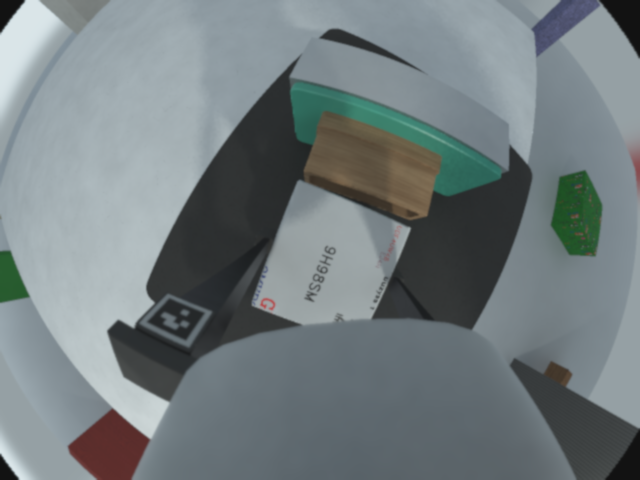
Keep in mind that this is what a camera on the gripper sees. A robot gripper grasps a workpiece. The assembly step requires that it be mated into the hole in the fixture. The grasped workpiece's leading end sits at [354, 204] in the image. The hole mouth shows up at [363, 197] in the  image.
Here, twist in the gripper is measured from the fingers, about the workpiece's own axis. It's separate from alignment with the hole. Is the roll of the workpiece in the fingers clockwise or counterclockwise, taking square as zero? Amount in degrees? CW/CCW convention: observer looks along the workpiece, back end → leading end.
0 deg
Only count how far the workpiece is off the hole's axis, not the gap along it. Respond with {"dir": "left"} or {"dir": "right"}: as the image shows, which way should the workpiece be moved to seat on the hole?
{"dir": "right"}
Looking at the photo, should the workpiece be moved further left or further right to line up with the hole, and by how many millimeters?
Further right, 4.8 mm
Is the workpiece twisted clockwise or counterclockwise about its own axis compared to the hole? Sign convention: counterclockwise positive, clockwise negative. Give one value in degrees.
-3
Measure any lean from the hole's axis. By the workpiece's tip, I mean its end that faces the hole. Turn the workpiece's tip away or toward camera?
away
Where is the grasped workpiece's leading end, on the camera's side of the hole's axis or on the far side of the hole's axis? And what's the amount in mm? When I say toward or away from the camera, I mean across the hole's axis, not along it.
Unclear from this view: somewhere between 17.0 mm to the camera's side and 5.0 mm to the camera's side. A closer look or another angle would help.
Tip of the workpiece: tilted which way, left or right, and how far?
4° to the right
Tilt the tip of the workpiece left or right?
Left
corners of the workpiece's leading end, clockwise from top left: [298, 179], [410, 227], [398, 226], [299, 184]
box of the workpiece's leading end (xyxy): [298, 179, 410, 227]
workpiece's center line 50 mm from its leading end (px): [325, 274]
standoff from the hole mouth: 8.9 mm
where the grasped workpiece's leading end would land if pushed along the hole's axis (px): [358, 192]
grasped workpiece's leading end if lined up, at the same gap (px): [360, 209]
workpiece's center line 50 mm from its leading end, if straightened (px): [330, 277]
